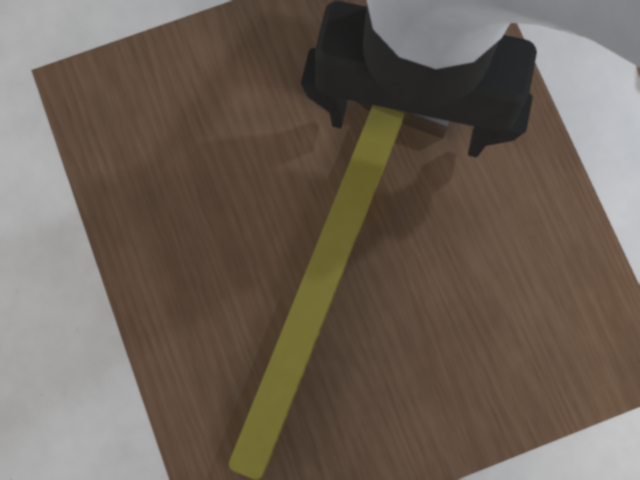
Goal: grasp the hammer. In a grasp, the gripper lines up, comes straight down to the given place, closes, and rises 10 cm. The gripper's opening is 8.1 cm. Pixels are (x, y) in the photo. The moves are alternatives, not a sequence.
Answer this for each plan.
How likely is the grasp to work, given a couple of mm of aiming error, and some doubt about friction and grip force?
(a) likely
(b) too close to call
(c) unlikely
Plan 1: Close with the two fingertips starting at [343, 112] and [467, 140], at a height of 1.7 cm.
b
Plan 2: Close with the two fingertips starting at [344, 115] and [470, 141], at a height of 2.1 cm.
c
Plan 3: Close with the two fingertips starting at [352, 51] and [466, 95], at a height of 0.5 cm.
c
